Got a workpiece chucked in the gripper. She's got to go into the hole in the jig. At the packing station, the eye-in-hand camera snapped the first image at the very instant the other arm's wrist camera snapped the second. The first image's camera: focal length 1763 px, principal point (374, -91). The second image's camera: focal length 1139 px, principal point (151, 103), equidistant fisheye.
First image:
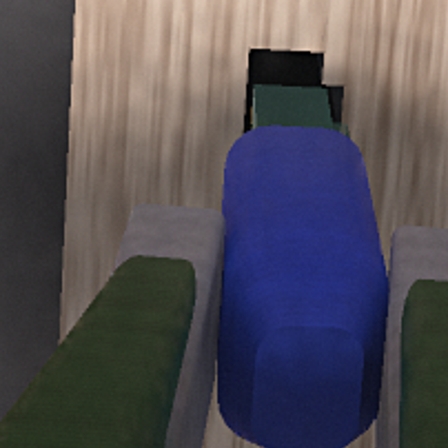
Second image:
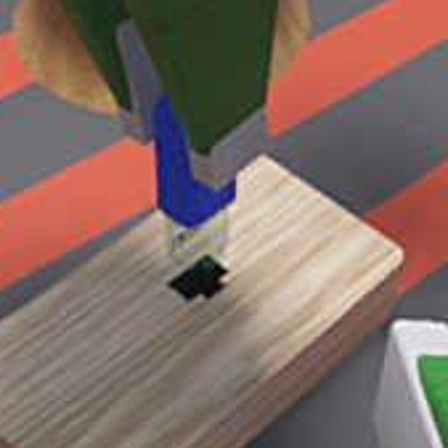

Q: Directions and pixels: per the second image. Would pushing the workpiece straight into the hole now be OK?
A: Yes. It's lined up and straight, so slide it straight in.
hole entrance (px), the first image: (282, 110)
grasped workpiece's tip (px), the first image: (285, 145)
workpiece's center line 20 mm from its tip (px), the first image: (293, 234)
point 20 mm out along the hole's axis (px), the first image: (289, 191)
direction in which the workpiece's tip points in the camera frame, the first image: [-0.08, -0.23, 0.97]
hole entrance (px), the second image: (198, 277)
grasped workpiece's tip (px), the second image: (197, 249)
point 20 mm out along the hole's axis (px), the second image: (197, 214)
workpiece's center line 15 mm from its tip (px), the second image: (197, 200)
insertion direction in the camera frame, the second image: [0.04, 0.75, 0.66]
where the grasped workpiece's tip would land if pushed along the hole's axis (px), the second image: (198, 277)
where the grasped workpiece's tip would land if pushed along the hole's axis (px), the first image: (282, 110)
